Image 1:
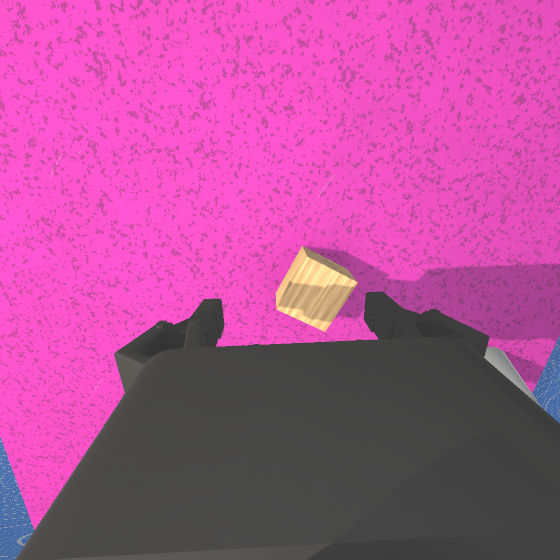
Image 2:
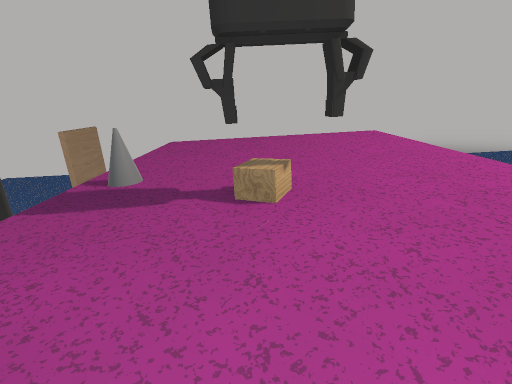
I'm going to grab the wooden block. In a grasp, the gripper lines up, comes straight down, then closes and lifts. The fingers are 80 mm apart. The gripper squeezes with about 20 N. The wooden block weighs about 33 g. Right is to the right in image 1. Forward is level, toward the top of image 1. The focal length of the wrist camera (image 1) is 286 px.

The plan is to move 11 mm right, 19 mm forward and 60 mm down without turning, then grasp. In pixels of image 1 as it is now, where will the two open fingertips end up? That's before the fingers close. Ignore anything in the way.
[249, 251] and [357, 247]

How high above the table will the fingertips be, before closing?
10 mm

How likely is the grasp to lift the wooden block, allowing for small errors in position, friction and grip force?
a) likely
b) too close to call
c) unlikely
c

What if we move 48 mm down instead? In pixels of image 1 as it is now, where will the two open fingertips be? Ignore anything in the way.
[233, 281] and [344, 277]

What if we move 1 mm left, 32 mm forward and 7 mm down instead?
[218, 254] and [364, 248]

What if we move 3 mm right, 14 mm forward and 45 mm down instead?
[236, 264] and [351, 260]

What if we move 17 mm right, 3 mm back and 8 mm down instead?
[254, 310] and [388, 304]
